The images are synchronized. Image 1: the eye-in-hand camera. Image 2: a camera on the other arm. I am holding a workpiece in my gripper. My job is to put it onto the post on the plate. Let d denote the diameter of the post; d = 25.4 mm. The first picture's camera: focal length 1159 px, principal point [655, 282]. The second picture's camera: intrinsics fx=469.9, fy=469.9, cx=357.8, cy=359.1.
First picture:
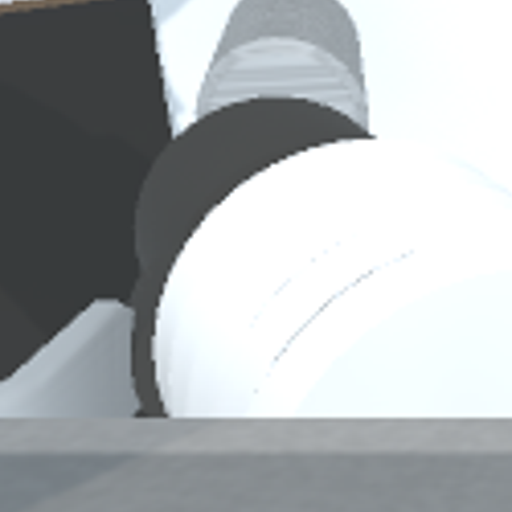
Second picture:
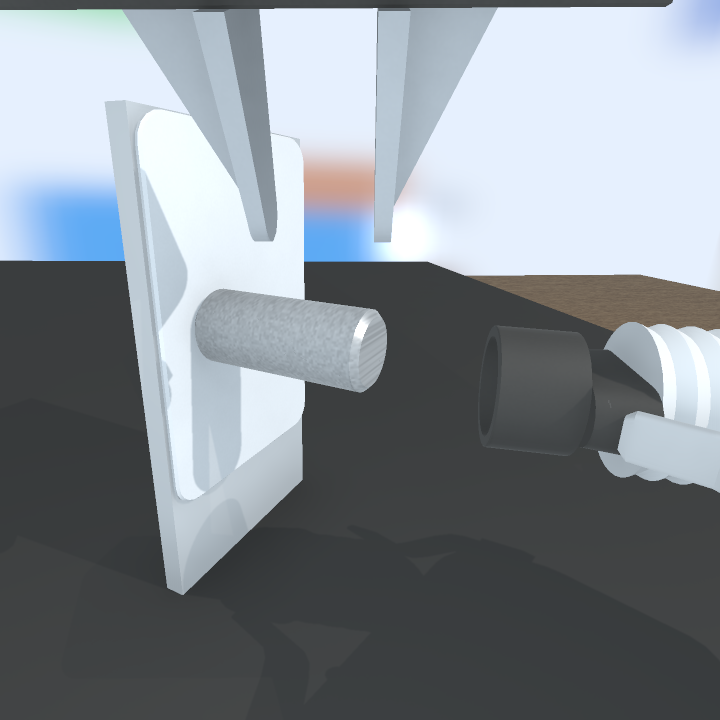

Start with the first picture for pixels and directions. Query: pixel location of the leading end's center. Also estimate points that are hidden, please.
[275, 224]
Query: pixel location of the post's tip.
[283, 124]
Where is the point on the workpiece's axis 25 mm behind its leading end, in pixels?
[336, 296]
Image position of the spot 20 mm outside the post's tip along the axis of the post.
[278, 162]
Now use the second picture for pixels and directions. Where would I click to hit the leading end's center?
[487, 385]
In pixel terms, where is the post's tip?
[373, 352]
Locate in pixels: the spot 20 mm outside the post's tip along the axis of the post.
[438, 363]
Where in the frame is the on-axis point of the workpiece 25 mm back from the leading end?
[583, 394]
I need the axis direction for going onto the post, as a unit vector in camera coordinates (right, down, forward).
[-0.91, -0.17, 0.39]
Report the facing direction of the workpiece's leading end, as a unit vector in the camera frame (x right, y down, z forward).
[-0.99, -0.09, 0.11]
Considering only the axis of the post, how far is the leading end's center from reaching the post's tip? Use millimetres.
34.3 mm
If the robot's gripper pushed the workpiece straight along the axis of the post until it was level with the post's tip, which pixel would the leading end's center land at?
[372, 364]
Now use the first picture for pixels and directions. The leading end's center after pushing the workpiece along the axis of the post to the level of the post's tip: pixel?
[283, 147]
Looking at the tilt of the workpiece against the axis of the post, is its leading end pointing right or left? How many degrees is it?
17° left
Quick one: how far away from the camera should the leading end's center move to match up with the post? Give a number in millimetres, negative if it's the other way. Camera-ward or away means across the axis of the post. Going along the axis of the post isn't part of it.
-3.7
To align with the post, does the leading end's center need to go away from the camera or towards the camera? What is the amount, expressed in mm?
3.7 mm towards
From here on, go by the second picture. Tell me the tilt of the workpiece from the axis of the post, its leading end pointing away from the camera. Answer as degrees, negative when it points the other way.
-16
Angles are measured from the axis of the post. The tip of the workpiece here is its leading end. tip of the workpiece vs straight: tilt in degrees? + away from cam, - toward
-16°
